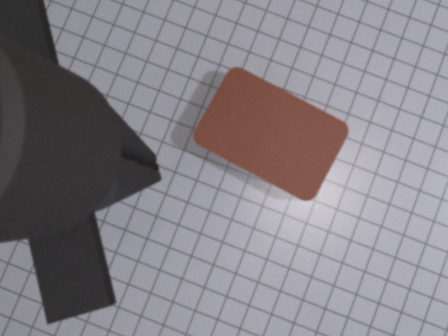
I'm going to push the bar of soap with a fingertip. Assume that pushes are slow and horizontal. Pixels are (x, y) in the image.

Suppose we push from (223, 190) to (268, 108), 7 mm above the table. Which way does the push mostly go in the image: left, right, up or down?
up

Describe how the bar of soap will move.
It slides, and turns clockwise by about 50° (seen from above).
